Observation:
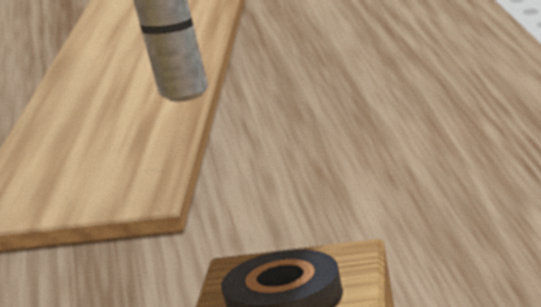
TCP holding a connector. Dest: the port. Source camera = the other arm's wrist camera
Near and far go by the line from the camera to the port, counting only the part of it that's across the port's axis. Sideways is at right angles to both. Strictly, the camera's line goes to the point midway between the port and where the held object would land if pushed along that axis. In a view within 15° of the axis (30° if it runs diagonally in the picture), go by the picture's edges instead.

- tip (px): (185, 96)
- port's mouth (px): (280, 275)
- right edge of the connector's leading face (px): (202, 93)
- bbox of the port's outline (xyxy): [256, 264, 304, 287]
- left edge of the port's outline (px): (256, 280)
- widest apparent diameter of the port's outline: 49 px
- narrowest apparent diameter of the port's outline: 21 px
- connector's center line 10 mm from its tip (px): (165, 19)
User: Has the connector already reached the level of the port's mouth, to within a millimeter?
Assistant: no
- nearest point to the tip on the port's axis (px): (239, 97)
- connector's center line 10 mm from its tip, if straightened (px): (165, 19)
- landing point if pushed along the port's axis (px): (231, 272)
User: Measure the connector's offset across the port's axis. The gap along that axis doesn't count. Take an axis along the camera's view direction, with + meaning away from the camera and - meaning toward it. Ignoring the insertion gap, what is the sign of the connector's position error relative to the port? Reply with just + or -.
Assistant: +
